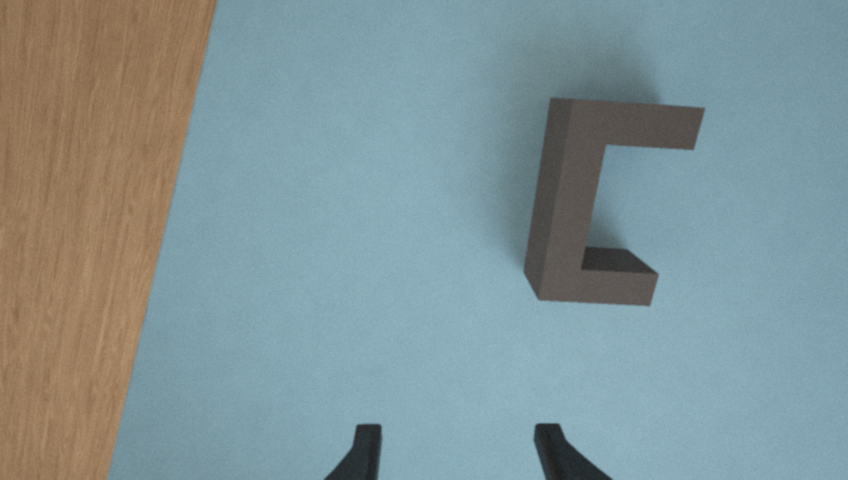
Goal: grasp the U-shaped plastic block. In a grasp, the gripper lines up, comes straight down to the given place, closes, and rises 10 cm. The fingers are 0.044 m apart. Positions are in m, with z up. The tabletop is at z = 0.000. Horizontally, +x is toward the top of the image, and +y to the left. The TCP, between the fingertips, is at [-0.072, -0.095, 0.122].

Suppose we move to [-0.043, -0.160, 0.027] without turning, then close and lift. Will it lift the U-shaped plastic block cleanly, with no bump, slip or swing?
Yes.

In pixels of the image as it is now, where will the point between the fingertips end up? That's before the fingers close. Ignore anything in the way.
[579, 231]
